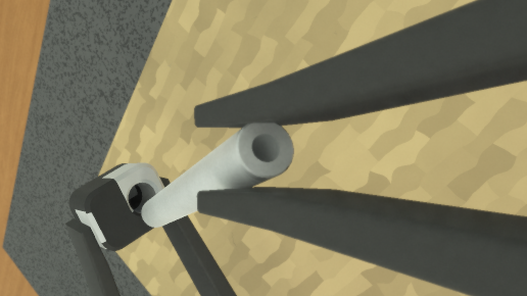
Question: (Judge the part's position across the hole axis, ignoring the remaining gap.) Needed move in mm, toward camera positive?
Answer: 5.6 mm
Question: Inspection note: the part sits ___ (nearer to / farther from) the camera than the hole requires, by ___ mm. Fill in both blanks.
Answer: Farther from, 5.6 mm
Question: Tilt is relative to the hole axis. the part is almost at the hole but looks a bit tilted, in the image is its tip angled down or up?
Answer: its tip is angled down.
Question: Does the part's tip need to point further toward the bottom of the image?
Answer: No
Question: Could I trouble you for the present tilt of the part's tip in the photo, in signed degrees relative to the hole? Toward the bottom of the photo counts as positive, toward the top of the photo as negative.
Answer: +8.3°
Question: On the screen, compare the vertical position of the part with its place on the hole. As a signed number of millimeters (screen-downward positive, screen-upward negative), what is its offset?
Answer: +5.6 mm
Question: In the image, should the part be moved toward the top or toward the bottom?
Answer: Top
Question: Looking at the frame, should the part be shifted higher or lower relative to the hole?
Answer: Higher
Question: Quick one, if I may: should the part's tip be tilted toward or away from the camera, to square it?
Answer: Toward
